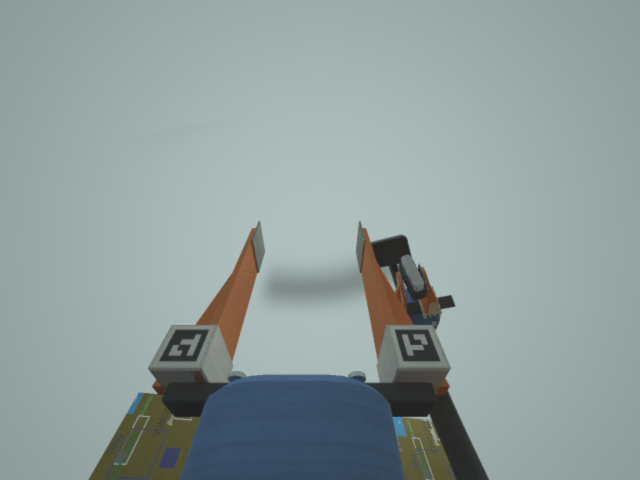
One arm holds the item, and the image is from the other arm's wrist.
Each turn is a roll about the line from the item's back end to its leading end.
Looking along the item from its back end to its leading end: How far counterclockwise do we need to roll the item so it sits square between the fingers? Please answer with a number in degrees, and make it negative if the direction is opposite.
8
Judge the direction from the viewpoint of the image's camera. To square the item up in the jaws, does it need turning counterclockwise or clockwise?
clockwise
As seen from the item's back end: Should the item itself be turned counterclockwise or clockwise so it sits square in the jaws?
counterclockwise
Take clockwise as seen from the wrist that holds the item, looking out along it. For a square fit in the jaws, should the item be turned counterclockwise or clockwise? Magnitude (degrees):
counterclockwise, 8°
